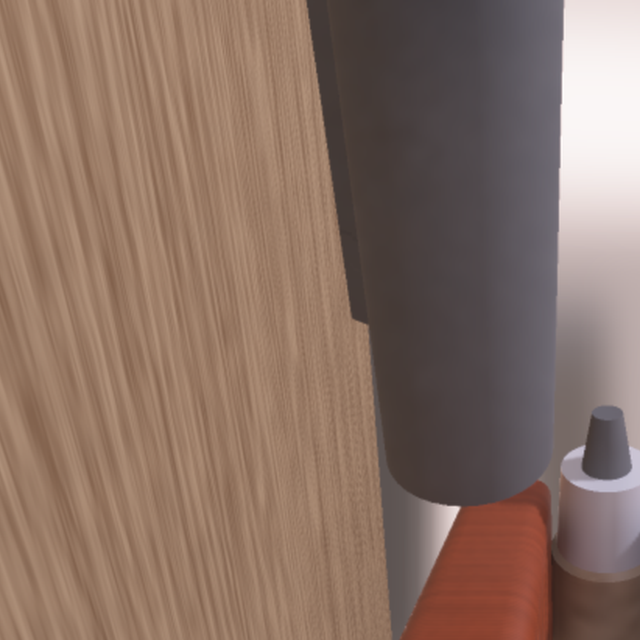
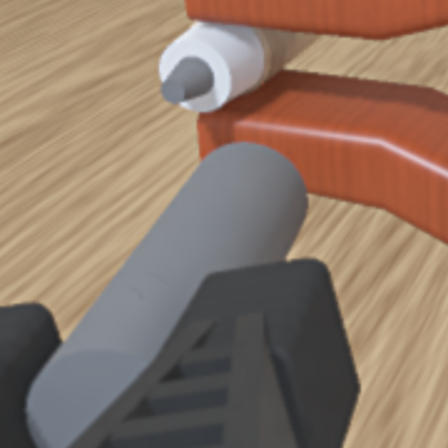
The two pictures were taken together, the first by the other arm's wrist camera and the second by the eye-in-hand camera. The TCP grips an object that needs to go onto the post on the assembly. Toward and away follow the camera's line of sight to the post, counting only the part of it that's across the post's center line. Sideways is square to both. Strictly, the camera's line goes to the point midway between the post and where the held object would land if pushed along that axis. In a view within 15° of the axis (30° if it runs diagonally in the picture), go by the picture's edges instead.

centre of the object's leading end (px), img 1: (471, 449)
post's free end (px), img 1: (607, 412)
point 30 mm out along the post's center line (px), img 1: (613, 62)
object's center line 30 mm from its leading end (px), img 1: (451, 59)
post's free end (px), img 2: (172, 91)
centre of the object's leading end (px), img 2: (250, 197)
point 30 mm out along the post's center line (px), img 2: (22, 196)
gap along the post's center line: 1.3 mm
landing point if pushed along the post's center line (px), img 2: (255, 192)
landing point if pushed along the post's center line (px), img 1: (471, 463)
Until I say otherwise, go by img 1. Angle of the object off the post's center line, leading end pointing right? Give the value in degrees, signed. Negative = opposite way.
-2
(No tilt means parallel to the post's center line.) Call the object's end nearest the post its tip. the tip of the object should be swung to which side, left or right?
right
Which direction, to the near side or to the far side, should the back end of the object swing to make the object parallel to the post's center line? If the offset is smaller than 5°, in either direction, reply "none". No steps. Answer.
far side
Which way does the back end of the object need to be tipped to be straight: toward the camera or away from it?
The back end needs to be tipped away from the camera.
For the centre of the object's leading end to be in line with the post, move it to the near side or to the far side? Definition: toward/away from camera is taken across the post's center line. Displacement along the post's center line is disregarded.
far side
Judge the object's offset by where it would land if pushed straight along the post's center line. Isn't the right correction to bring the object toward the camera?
No
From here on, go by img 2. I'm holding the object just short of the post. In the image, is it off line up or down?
down
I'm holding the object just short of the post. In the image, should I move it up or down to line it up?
up
